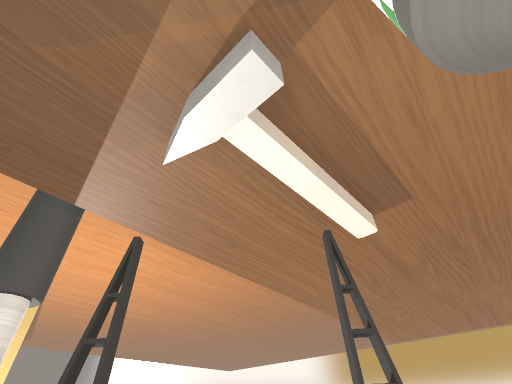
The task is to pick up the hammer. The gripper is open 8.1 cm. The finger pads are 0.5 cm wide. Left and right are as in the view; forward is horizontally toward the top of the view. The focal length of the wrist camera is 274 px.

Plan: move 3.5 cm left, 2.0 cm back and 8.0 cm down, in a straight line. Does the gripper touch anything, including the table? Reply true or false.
false

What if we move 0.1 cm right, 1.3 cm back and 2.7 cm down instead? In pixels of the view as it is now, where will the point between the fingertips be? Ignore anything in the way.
(236, 205)

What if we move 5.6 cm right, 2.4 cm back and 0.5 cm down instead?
(341, 248)
